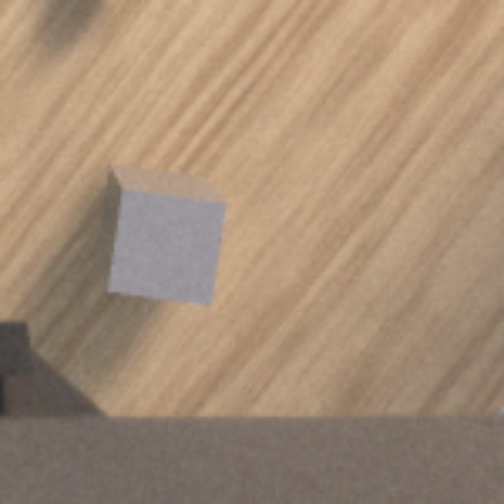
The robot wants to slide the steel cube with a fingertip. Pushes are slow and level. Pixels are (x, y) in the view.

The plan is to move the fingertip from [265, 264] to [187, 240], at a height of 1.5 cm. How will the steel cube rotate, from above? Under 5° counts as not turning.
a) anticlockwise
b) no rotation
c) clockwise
b
